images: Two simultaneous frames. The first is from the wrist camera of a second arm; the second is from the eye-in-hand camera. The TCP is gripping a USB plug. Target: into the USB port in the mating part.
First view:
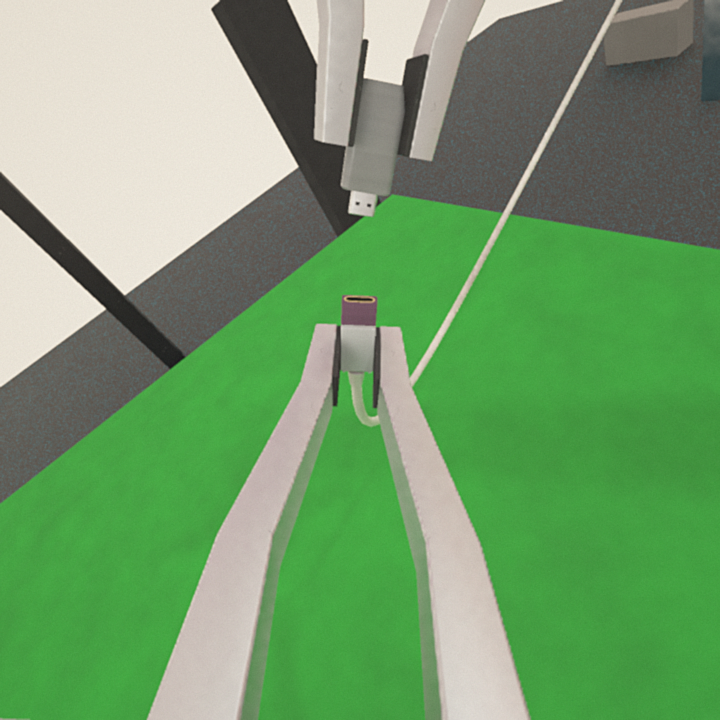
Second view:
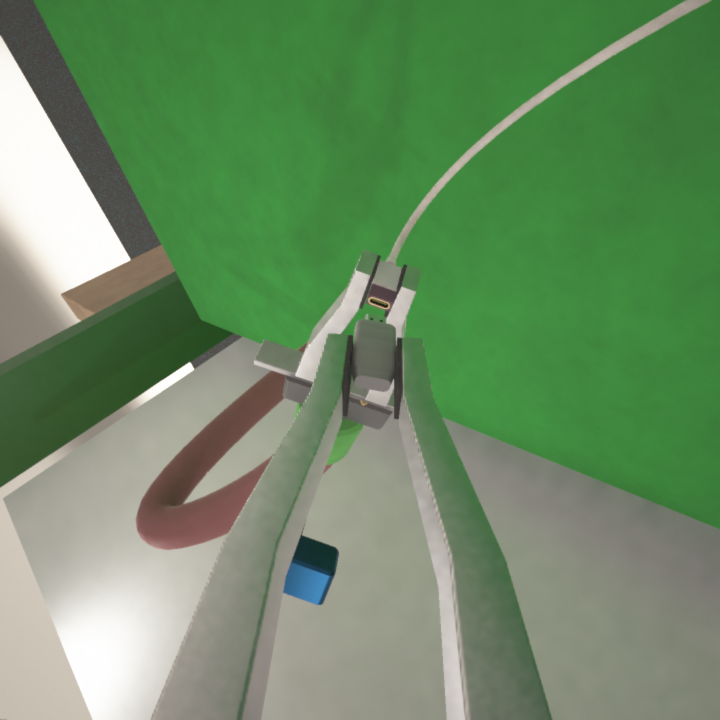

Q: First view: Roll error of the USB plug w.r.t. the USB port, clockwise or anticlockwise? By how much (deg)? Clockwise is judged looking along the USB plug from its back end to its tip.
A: 4° anticlockwise

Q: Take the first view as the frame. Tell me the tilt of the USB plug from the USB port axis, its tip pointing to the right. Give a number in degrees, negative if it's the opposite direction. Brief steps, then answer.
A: Tip at (361, 214)
30 mm back along its center line: (378, 106)
If it were straight, that would be at (365, 105)
The difference has a component of 13.2 px to the right
At about 3.57 px/mm, that's 13.2 / 3.57 = 3.7 mm
Its back end leans asin(3.7 / 30) = 7° that way, so its tip points to the left
Final answer: -7

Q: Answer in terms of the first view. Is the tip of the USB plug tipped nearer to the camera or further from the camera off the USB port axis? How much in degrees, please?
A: 7° nearer

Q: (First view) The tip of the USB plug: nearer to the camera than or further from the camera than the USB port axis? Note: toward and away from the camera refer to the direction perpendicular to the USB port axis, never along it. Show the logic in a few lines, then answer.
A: The first view: tip at (361, 214), USB port at (359, 299)
The second view: tip at (376, 317), USB port at (379, 303)
Let g be the gap along the axis, d the offset away from the first view's camera, and s the offset to the right in the first view
s ≈ -0.5 mm
In the first view it looks 26.3 mm out along the axis: 0.9 g + 0.44 d = 26.3
In the second view it looks 5.5 mm out along the axis: 0.65 g - 0.76 d + 0.06 s = 5.5
Solving: g = 23.1 mm, d = 12.5 mm
Final answer: Further

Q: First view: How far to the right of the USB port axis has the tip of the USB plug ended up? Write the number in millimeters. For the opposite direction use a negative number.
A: -0.5
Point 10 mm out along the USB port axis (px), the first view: (360, 269)
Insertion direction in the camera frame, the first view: [-0.04, 0.83, 0.56]
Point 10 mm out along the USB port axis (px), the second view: (374, 318)
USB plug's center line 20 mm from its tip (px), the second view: (374, 351)
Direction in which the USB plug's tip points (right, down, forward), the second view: [0.06, -0.67, 0.74]
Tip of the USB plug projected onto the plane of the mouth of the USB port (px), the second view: (386, 281)
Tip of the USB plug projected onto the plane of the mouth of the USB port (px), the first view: (358, 283)
